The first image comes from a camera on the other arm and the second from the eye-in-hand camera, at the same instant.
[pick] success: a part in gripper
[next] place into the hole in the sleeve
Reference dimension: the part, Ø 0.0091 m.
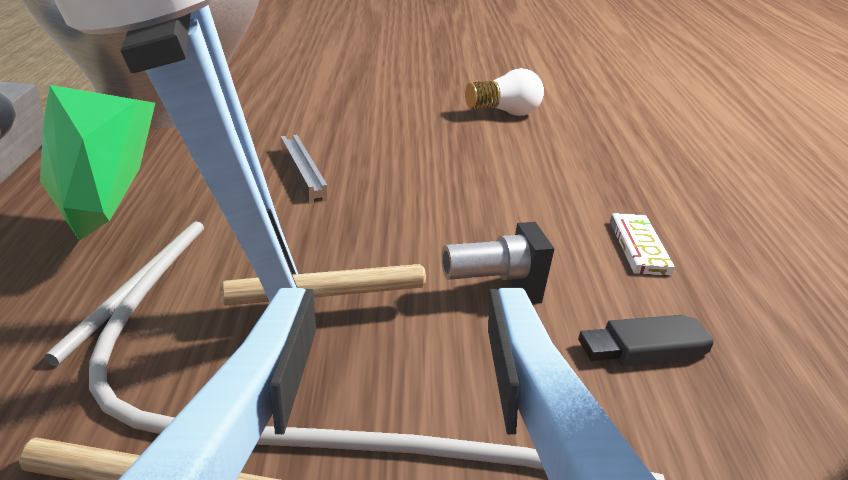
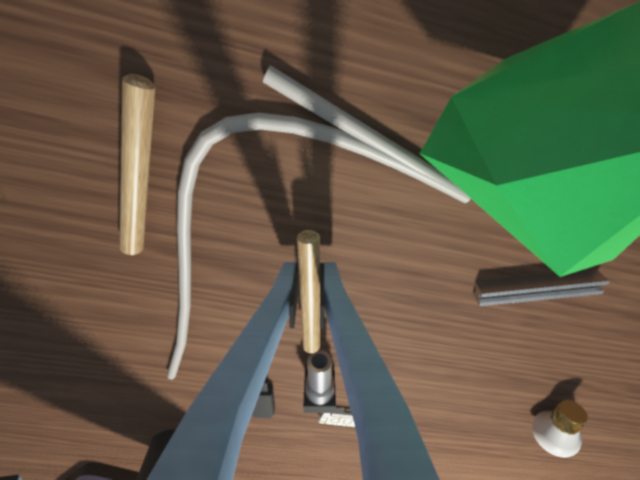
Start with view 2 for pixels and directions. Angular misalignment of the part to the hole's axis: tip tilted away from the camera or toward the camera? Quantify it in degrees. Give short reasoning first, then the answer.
Tip at [311, 346]
50 mm back along its center line: [309, 280]
If it were straight, that would be at [309, 280]
The difference has a component of 0.3 px away from the camera
At about 1.58 px/mm, that's 0.3 / 1.58 = 0.2 mm
Its back end leans asin(0.2 / 50) = 0° that way
=> 0°
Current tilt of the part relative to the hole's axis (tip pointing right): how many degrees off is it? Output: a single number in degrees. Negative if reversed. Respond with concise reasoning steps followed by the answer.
Tip at [311, 346]
50 mm back along its center line: [309, 280]
If it were straight, that would be at [309, 280]
The difference has a component of 0.0 px right
At about 2.24 px/mm, that's 0.0 / 2.24 = 0.0 mm
Its back end leans asin(0.0 / 50) = 0° that way
=> 0
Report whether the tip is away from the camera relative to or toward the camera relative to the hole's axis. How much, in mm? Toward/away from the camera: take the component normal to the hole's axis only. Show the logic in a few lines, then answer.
View 2: tip at [311, 346], hole at [319, 361]
View 1: tip at [423, 275], hole at [446, 262]
Let g be the gap along the axis, d the offset away from view 2's camera, and s the offset to the right in view 2
s ≈ -4.4 mm
In view 2 it looks 7.2 mm out along the axis: 0.52 g + 0.85 d + 0.02 s = 7.2
In view 1 it looks 9.1 mm out along the axis: 0.96 g + 0.16 d + 0.23 s = 9.1
Solving: g = 10.1 mm, d = 2.4 mm
=> away, 2.4 mm
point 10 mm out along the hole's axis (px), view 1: [421, 264]
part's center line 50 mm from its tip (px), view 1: [292, 287]
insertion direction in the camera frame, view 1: [0.97, -0.07, 0.25]
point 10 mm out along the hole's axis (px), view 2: [319, 350]
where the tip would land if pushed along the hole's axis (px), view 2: [311, 357]
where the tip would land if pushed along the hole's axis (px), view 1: [448, 273]
